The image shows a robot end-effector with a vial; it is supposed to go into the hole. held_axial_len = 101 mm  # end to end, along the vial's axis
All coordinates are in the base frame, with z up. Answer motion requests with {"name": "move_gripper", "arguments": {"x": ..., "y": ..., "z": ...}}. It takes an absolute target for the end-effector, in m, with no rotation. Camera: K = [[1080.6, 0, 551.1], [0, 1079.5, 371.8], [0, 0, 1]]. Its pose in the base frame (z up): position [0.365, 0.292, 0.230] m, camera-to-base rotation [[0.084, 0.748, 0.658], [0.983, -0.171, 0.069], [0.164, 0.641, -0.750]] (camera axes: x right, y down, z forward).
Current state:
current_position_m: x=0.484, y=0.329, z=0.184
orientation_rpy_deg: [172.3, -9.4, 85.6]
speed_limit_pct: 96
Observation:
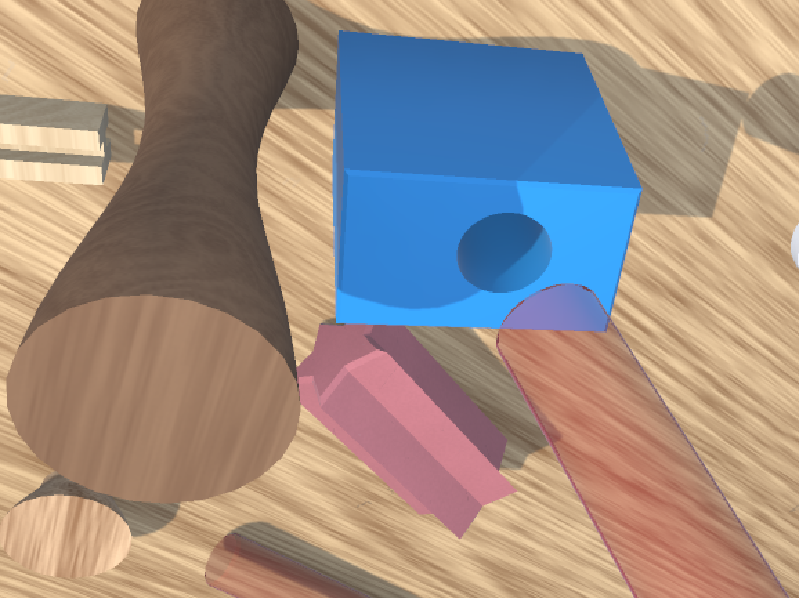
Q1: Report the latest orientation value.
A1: [172.3, -9.4, 85.6]
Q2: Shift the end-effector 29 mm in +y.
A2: {"name": "move_gripper", "arguments": {"x": 0.484, "y": 0.358, "z": 0.184}}
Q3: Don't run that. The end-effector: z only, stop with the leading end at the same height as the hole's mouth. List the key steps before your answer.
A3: Now at x=0.484, y=0.329, z=0.184
Move by x=0.000, y=0.000, z=-0.044
x: 0.484 + 0.000 = 0.484
y: 0.329 + 0.000 = 0.329
z: 0.184 - 0.044 = 0.140
Final answer: {"name": "move_gripper", "arguments": {"x": 0.484, "y": 0.329, "z": 0.140}}
